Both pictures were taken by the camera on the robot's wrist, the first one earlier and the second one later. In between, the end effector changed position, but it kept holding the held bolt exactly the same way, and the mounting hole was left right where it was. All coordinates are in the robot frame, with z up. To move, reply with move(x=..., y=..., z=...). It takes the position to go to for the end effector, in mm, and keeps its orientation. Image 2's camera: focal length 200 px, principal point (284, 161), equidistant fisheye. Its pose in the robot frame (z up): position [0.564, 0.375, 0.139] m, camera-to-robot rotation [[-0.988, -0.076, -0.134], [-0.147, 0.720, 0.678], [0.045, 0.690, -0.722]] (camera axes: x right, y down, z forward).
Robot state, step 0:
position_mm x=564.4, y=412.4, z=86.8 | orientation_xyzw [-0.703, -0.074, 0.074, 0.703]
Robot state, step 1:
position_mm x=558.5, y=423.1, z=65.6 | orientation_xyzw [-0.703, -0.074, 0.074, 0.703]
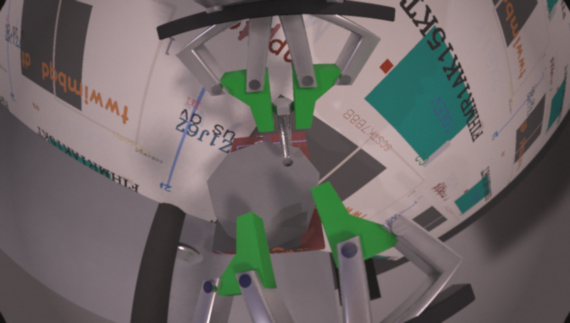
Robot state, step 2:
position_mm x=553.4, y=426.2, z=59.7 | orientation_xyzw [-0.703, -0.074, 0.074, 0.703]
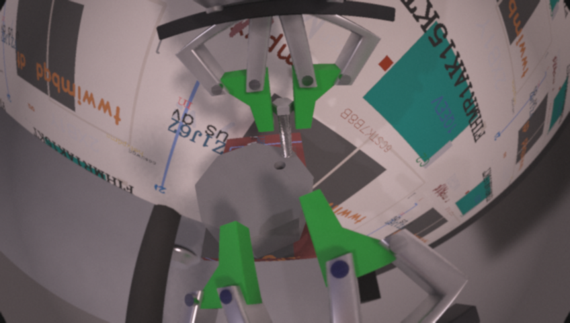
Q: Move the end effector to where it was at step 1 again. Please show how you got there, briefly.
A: Now at x=553.4, y=426.2, z=59.7
Move by x=5.1, y=-3.1, z=5.9
x: 553.4 + 5.1 = 558.5
y: 426.2 - 3.1 = 423.1
z: 59.7 + 5.9 = 65.6
Answer: move(x=558.5, y=423.1, z=65.6)
